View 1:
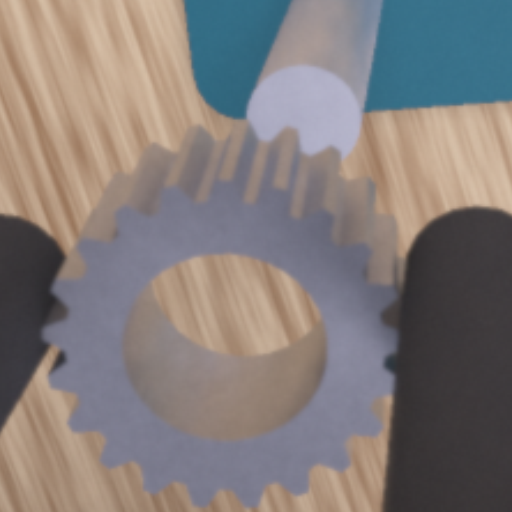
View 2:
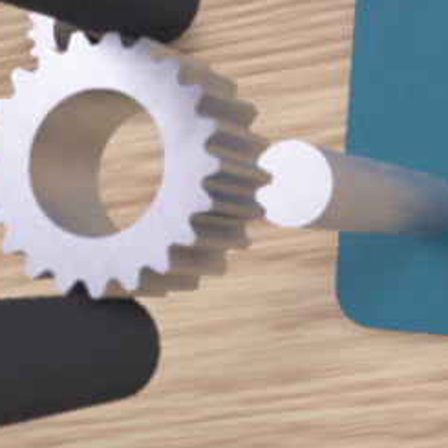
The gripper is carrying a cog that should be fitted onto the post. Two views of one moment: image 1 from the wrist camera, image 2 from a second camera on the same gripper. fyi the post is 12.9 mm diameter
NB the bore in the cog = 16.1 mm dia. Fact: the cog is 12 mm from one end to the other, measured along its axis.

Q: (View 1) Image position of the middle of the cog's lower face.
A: (243, 272)

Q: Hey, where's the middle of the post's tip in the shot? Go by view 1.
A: (303, 120)

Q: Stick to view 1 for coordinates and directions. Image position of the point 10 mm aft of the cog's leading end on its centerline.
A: (228, 333)

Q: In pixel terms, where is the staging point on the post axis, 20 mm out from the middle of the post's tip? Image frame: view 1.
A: (282, 193)

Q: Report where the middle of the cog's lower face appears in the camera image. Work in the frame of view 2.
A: (160, 175)

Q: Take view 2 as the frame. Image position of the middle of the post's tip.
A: (291, 183)

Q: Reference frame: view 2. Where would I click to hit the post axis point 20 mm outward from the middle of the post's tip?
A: (222, 172)

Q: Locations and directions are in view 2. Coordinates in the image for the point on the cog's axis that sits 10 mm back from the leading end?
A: (108, 165)

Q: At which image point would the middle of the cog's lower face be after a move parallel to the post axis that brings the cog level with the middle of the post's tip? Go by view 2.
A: (294, 194)

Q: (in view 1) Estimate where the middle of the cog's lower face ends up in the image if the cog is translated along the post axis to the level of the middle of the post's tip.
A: (289, 125)

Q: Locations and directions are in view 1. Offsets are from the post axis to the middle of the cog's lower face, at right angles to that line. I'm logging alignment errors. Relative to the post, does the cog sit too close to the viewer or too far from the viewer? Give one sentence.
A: It sits too far from the viewer.

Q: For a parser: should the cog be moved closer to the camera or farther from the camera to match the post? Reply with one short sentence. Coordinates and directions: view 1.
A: It should be moved closer to the camera.
